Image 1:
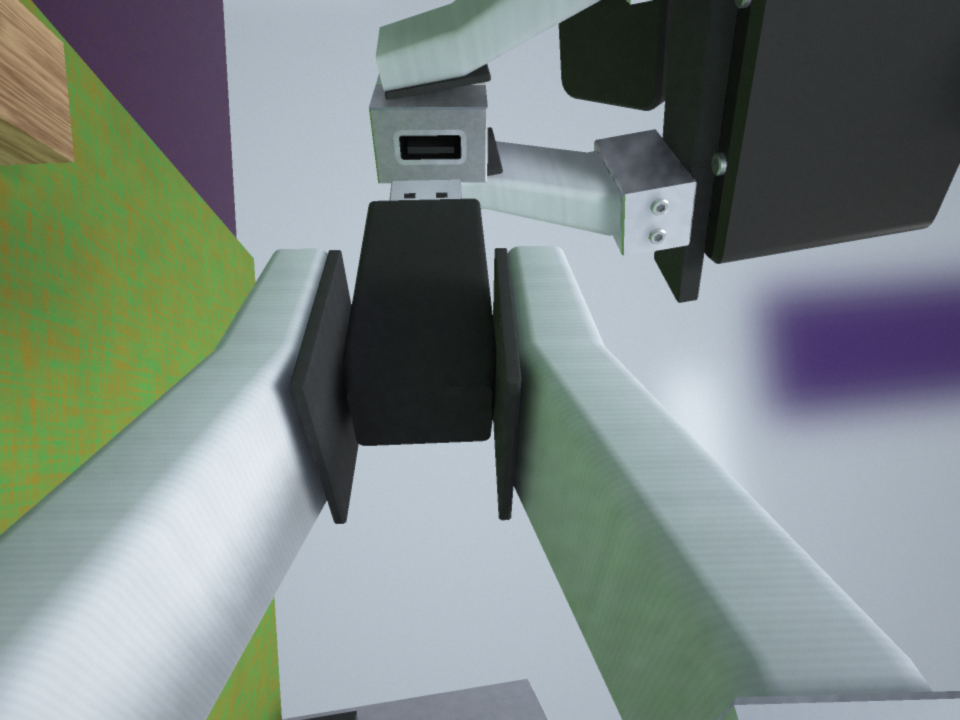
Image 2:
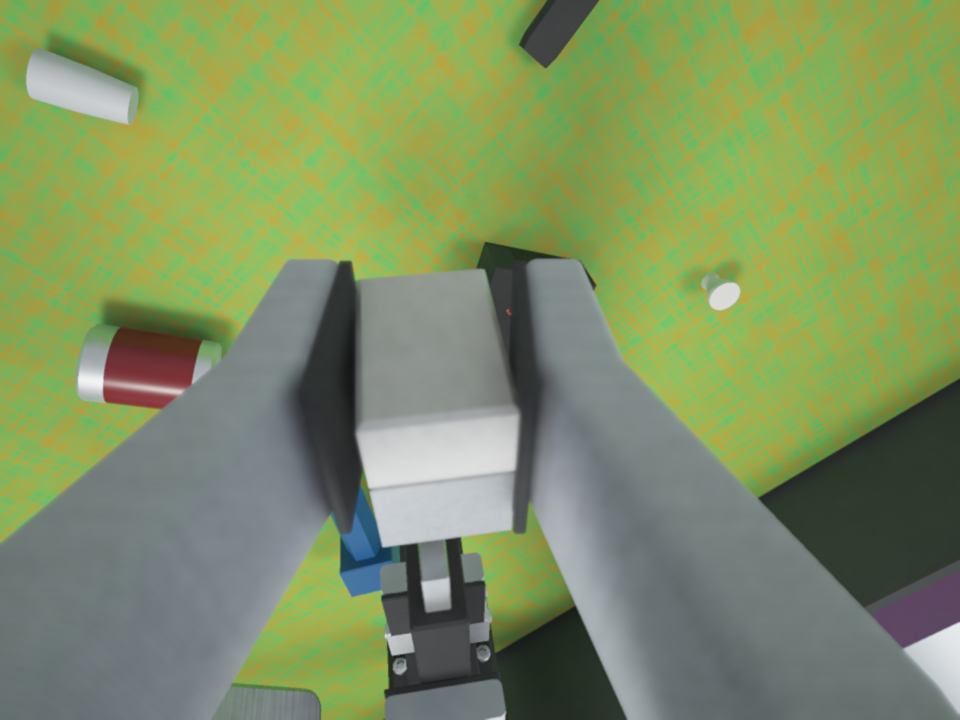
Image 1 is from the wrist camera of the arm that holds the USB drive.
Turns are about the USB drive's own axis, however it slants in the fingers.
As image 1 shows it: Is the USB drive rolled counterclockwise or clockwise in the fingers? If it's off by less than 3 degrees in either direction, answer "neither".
neither

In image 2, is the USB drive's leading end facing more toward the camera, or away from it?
toward

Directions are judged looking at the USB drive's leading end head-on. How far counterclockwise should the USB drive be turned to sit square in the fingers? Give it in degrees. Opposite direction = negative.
0
